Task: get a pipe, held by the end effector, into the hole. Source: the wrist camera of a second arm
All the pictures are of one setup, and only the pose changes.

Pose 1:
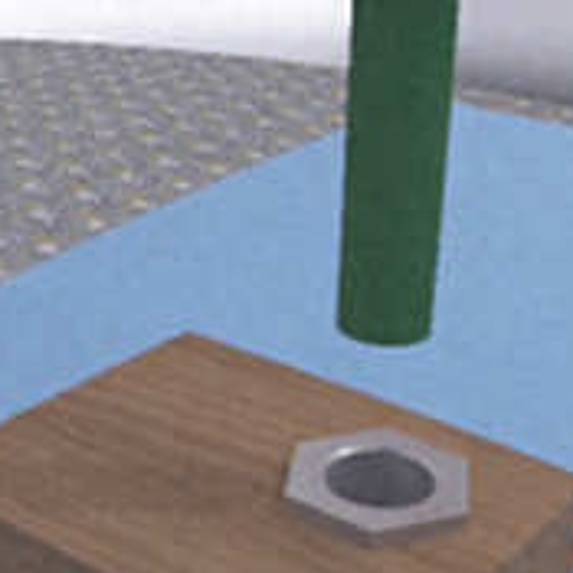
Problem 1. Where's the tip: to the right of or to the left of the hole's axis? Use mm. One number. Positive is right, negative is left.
-1.3
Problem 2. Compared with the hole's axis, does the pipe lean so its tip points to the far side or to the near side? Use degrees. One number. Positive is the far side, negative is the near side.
0
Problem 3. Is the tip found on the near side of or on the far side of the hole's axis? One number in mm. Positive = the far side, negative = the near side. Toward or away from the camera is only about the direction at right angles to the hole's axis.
-0.2
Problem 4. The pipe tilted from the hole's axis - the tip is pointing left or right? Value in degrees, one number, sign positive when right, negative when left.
0
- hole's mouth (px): (379, 476)
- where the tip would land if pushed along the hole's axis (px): (372, 475)

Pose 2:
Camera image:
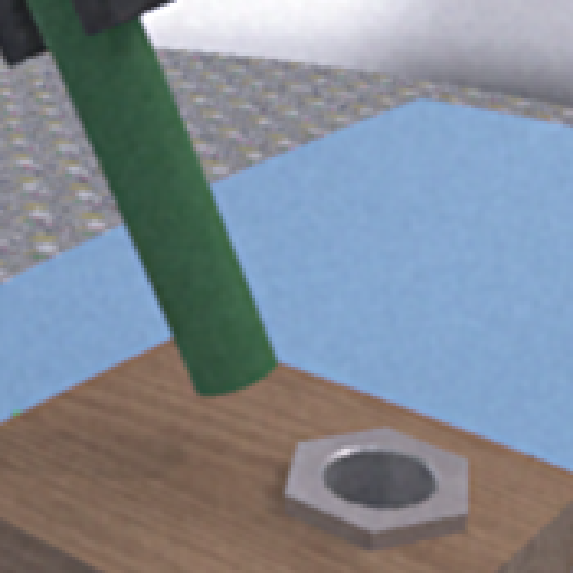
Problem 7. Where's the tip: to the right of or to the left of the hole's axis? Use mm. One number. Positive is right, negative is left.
-25.6
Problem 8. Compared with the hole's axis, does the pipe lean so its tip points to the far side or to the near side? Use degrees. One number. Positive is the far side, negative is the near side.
-4
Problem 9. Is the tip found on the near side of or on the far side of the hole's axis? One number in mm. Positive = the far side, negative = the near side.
9.8
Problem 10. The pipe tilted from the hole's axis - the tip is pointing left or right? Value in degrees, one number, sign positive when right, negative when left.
21
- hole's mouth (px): (379, 476)
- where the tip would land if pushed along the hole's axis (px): (236, 442)

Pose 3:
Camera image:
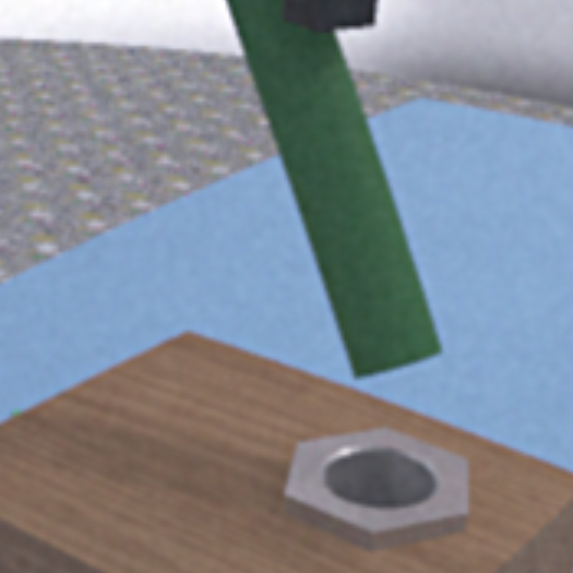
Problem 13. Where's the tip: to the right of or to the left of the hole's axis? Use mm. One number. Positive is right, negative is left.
1.6
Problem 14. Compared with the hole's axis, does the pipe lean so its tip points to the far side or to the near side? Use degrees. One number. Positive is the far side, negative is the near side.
-20
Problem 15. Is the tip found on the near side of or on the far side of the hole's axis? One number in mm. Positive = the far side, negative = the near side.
1.9
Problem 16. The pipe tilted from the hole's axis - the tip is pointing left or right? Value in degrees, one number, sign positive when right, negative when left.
22
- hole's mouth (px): (379, 476)
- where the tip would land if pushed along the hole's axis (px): (389, 471)

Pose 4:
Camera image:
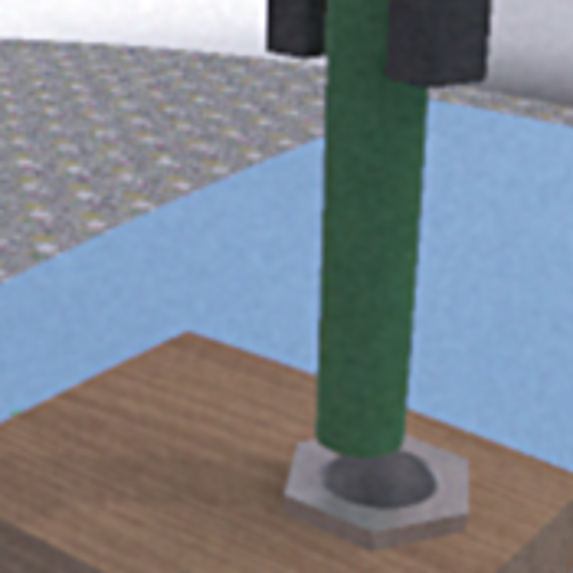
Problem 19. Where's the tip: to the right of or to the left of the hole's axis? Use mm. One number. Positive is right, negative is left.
-4.0
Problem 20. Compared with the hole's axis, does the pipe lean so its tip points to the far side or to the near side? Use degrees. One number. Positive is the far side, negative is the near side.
0
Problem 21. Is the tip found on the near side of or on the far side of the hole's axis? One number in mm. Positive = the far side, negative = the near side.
2.2
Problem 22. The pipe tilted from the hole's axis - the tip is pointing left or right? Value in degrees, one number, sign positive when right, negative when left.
0
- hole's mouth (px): (379, 476)
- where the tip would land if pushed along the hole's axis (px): (357, 467)

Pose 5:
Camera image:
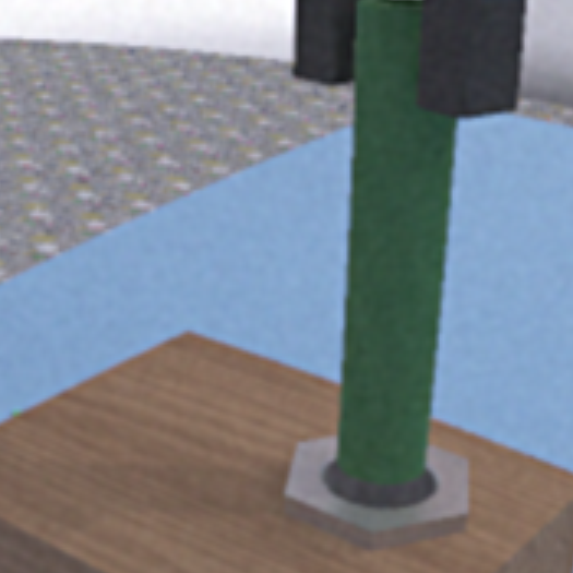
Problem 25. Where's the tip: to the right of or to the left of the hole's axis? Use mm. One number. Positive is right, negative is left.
0.0
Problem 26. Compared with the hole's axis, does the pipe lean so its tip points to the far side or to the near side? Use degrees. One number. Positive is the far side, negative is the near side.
0
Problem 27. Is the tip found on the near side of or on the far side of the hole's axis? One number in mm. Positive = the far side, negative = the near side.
0.0
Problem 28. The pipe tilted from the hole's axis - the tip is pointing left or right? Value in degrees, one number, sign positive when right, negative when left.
0
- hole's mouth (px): (379, 476)
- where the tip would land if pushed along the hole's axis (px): (379, 476)

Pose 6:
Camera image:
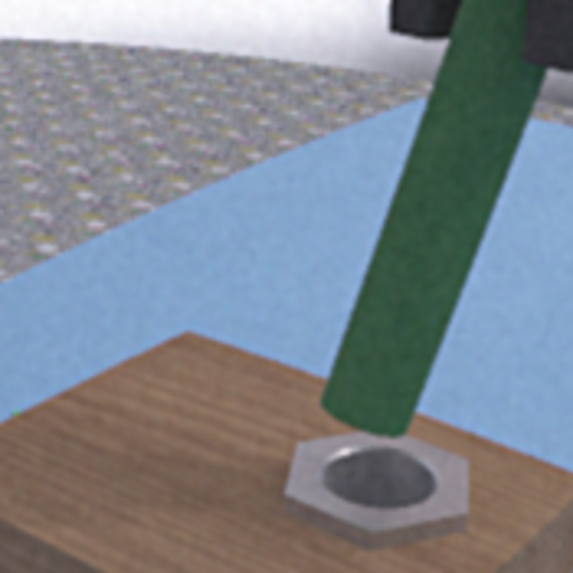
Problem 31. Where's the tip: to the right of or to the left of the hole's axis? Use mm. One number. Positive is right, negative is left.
-3.5
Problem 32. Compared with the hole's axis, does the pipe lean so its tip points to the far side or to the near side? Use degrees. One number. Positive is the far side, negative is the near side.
-7
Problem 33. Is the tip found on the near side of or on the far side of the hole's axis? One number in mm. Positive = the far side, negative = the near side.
-1.6
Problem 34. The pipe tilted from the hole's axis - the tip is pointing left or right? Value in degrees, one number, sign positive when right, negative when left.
-15
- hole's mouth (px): (379, 476)
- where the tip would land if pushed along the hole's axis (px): (359, 479)

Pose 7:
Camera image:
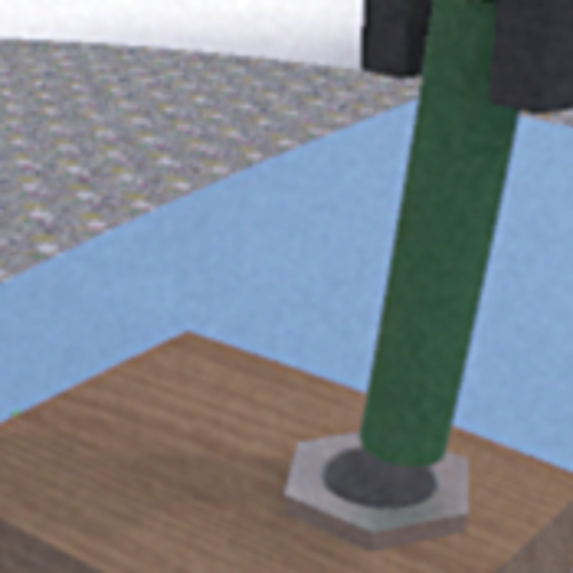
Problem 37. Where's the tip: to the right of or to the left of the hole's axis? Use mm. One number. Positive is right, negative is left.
3.5
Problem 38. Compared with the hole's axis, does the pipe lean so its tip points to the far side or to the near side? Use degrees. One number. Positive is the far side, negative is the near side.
1
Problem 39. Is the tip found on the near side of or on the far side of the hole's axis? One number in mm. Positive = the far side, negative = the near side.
4.5
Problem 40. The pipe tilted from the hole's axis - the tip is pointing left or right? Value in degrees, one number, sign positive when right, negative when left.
-6
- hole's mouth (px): (379, 476)
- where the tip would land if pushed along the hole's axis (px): (400, 464)

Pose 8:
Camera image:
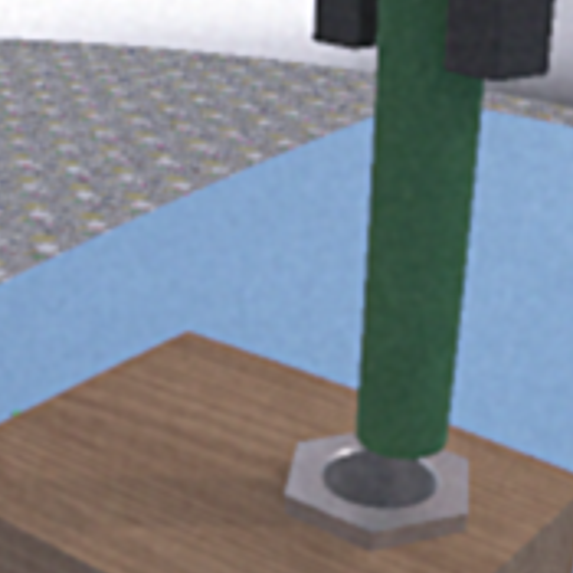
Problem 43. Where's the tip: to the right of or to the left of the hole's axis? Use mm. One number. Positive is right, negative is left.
3.0
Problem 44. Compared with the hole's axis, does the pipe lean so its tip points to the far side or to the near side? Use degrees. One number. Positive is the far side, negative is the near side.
2
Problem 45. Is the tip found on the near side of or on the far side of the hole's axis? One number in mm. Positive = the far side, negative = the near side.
-2.5
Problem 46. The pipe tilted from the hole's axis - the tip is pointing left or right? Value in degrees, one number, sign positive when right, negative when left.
0
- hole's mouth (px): (379, 476)
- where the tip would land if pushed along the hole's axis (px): (396, 485)
